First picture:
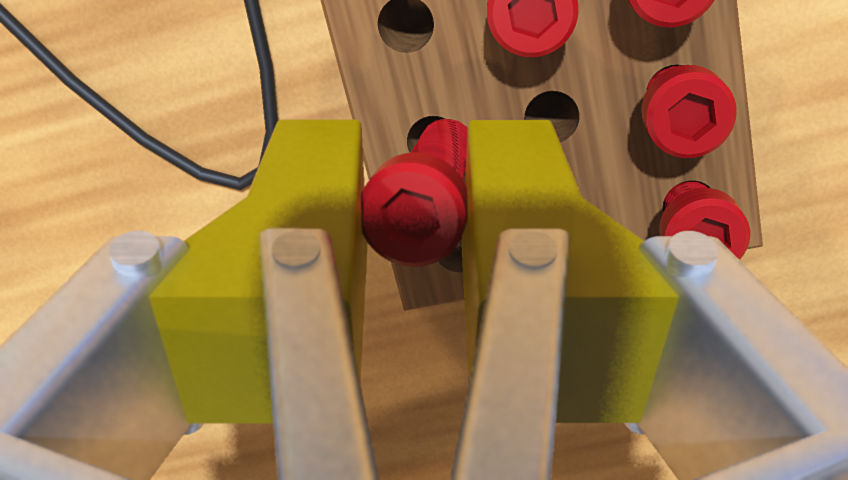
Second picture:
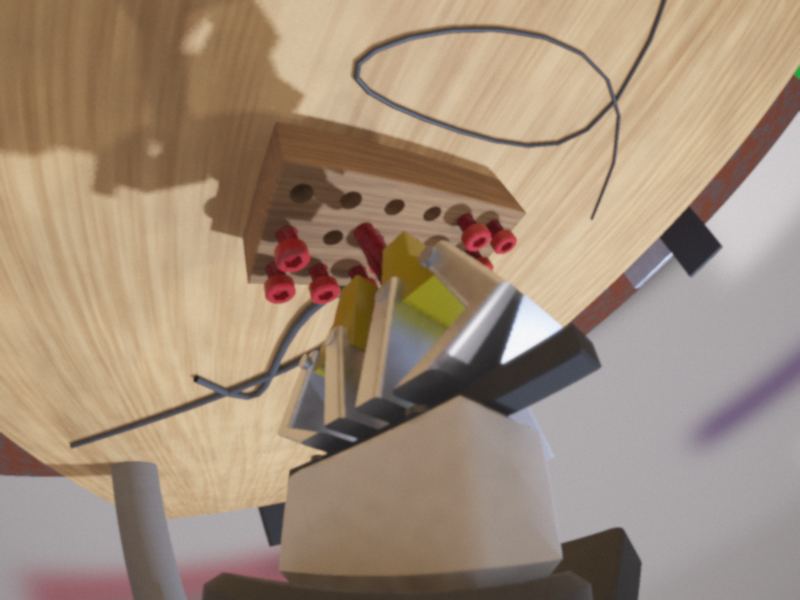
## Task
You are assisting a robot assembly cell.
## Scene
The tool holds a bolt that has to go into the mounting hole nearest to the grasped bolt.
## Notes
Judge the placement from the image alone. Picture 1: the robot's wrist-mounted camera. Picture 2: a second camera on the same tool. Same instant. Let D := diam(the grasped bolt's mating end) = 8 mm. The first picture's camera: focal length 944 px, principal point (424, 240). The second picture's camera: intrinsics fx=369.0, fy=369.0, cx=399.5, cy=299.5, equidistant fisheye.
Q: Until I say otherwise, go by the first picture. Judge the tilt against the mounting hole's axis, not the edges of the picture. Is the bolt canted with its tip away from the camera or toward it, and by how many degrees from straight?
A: Tip away from the camera, 2°
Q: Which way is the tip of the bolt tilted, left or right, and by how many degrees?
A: Right, 5 degrees
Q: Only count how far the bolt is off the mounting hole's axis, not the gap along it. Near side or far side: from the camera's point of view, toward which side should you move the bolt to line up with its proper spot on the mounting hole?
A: Far side
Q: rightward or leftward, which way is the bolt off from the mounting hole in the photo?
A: rightward
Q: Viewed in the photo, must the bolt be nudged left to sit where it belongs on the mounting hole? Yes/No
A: Yes
